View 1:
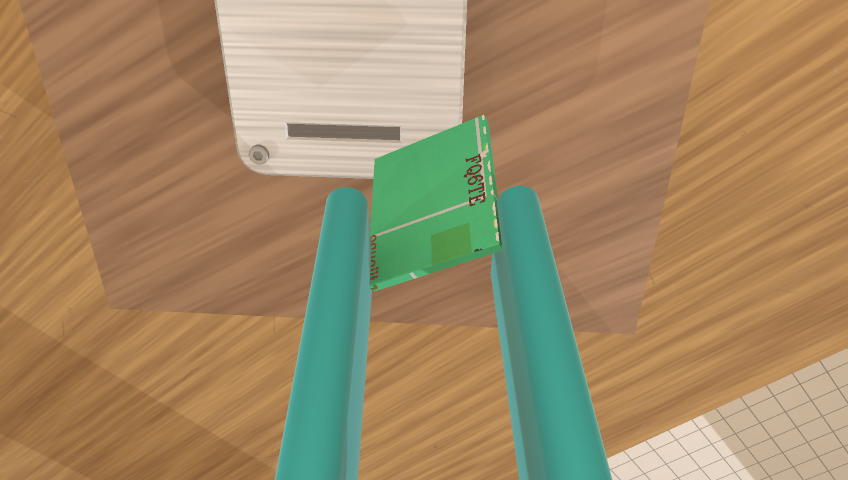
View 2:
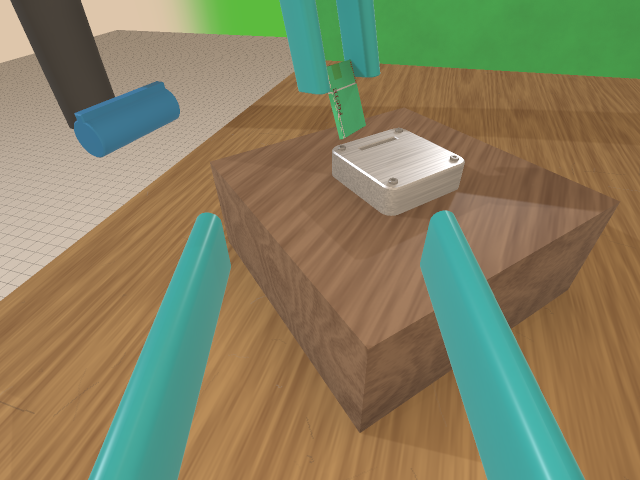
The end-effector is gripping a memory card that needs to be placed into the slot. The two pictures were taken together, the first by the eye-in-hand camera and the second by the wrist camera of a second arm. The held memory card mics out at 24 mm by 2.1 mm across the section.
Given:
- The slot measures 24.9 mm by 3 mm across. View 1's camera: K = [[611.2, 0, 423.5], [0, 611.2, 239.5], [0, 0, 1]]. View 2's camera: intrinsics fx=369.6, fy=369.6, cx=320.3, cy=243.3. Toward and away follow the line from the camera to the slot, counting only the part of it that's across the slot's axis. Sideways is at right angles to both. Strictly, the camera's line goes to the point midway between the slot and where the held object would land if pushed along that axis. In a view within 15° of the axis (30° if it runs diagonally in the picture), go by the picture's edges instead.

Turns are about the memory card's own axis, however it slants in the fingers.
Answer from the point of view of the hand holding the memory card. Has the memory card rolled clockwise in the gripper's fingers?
No
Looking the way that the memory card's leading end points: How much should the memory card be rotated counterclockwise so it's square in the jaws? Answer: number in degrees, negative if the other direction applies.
-27
